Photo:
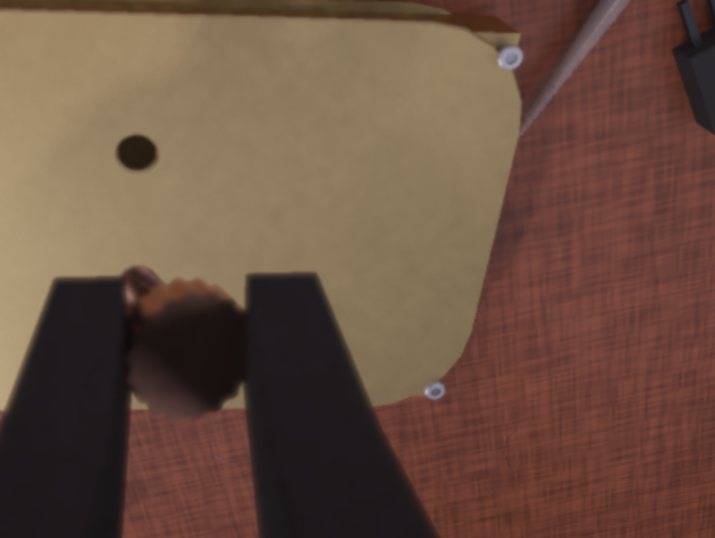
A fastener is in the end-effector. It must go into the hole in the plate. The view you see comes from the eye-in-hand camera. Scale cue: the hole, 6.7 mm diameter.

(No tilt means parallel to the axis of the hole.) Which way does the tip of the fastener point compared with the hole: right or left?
Left
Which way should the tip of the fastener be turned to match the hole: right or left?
Right
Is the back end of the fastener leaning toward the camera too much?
Yes
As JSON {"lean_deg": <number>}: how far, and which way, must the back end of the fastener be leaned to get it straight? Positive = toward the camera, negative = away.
{"lean_deg": -14}
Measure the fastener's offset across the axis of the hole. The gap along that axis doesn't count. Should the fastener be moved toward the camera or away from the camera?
away from the camera
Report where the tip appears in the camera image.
(135, 286)
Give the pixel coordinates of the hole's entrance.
(137, 154)
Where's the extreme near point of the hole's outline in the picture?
(137, 136)
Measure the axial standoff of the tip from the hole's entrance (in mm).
42
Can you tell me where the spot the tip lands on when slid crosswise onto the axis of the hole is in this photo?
(138, 294)
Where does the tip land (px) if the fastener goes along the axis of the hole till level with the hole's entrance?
(134, 147)
